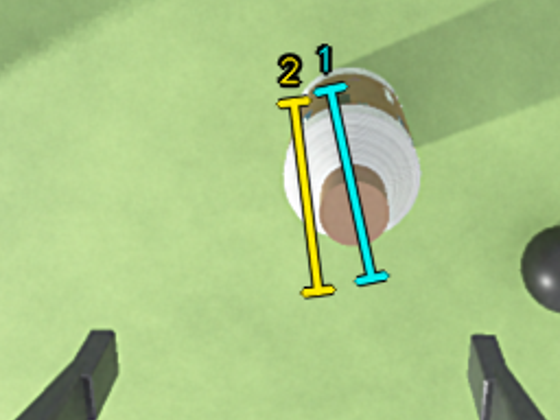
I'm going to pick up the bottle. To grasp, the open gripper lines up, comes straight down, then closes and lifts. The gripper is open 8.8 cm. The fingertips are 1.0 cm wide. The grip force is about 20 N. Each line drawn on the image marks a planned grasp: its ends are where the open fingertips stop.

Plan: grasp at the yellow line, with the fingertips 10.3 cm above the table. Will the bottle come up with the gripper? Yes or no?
No
